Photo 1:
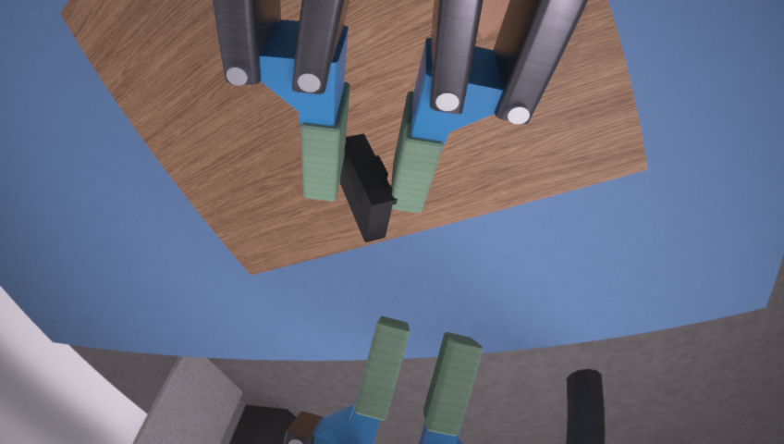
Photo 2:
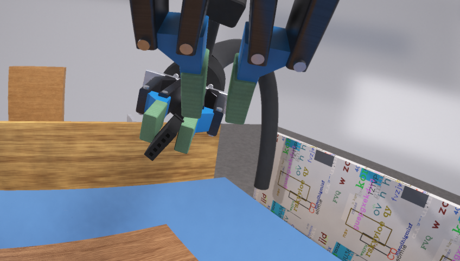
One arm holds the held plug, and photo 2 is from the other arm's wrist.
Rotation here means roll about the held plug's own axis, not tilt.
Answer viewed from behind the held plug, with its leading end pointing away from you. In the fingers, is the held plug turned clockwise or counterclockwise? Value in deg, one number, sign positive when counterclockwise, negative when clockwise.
+26
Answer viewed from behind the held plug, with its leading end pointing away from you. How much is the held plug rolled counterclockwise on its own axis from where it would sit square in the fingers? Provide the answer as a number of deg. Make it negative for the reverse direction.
+26
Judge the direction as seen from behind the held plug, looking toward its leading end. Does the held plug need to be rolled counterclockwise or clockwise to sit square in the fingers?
clockwise
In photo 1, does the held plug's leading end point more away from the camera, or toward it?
away
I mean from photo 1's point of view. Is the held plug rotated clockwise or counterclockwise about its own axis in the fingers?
counterclockwise
